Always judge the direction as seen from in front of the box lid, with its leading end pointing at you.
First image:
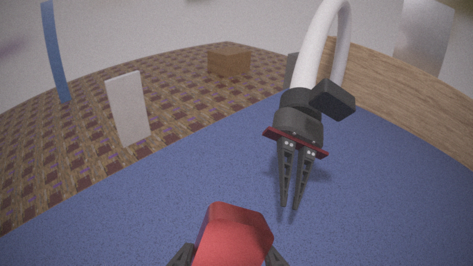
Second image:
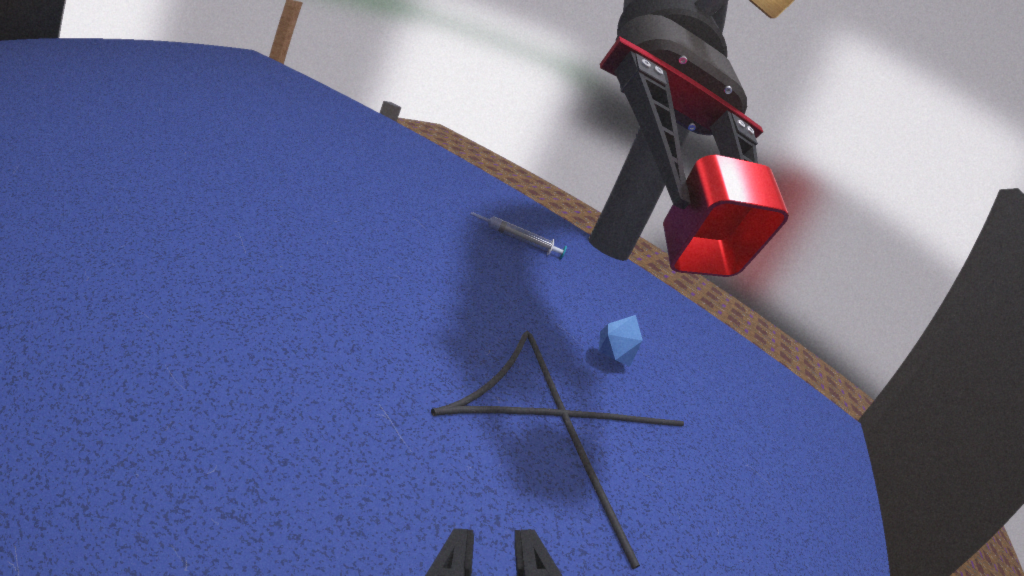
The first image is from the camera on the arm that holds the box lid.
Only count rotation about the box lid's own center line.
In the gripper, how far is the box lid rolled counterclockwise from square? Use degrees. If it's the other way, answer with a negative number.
19.1

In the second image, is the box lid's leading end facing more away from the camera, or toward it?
toward
